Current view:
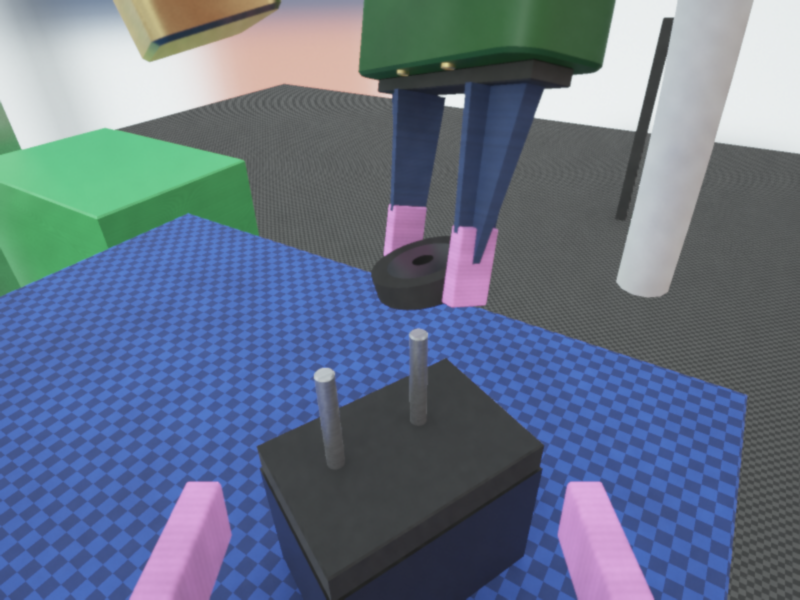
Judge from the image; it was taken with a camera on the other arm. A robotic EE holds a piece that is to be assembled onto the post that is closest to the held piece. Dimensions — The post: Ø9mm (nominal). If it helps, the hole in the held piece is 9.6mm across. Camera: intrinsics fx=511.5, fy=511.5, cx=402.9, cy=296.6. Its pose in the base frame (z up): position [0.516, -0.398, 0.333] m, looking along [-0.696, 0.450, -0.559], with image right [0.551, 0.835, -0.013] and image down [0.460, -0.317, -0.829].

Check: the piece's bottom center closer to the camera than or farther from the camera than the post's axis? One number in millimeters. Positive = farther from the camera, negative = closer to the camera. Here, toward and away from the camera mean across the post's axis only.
-1.5

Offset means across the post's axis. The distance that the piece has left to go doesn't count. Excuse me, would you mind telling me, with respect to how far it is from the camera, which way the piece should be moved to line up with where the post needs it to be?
Farther from the camera

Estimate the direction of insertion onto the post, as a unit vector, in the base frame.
[0.00, 0.00, -1.00]

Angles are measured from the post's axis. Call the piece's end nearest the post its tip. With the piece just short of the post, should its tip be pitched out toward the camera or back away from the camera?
Back away from the camera

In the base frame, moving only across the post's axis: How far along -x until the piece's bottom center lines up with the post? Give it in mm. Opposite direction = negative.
3.8

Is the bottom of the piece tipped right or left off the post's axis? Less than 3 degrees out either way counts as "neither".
right

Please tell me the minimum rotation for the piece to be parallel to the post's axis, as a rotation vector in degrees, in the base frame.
[-9, 13, 0]

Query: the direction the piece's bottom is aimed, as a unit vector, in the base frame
[0.22, 0.16, -0.96]
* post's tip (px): [418, 333]
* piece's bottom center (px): [429, 282]
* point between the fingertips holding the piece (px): [429, 285]
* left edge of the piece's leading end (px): [378, 294]
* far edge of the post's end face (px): [418, 328]
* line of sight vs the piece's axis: 63.7 degrees
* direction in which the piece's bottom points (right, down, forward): [0.27, 0.85, 0.45]
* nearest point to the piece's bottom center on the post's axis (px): [418, 280]
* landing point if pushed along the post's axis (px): [428, 335]
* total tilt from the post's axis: 15.7 degrees
